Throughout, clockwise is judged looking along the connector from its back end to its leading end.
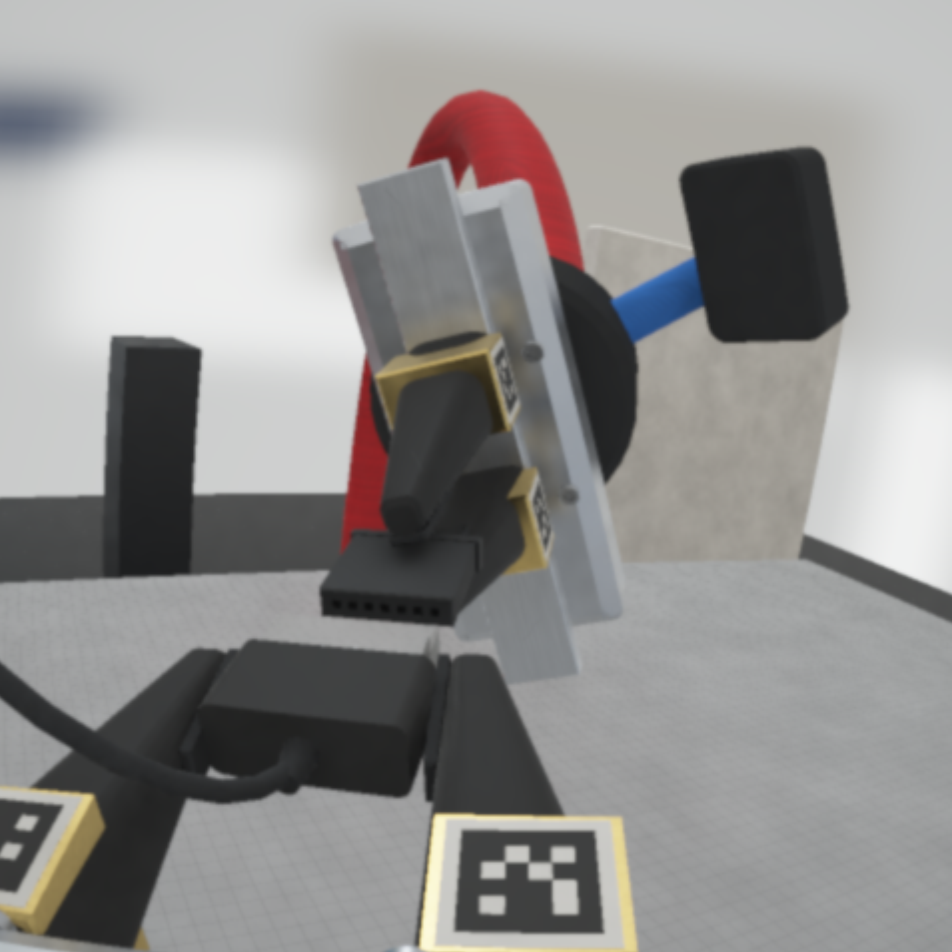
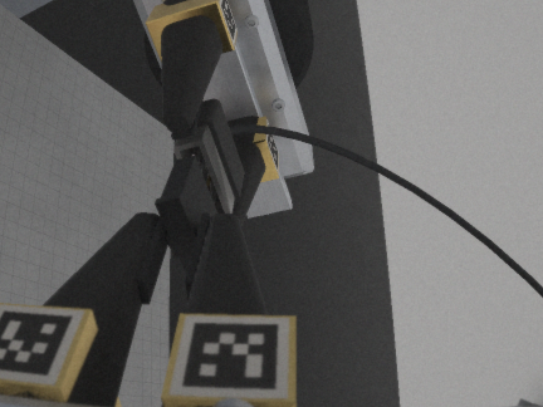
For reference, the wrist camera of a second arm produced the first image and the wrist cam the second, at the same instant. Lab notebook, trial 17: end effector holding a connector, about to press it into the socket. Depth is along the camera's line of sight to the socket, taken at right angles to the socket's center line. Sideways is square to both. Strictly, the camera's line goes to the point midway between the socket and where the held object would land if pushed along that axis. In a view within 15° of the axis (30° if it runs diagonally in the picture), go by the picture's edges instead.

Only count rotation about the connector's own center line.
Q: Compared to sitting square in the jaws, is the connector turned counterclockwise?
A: Yes
